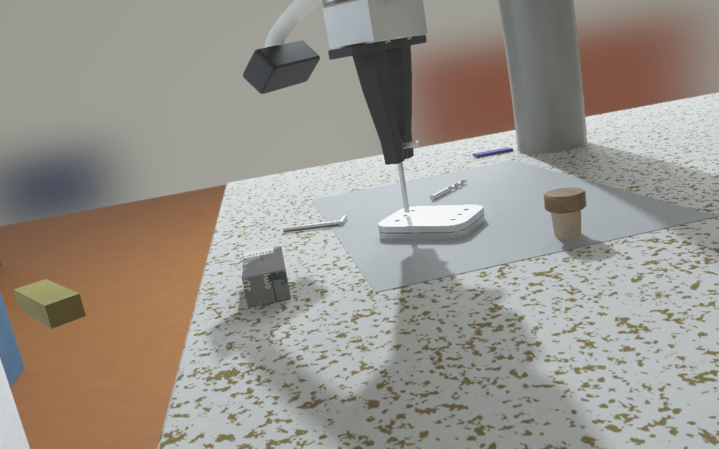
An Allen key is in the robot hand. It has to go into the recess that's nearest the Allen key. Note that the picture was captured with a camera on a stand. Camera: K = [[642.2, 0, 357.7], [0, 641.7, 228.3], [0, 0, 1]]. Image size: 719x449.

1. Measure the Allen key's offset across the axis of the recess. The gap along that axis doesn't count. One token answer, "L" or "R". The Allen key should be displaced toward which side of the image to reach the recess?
L
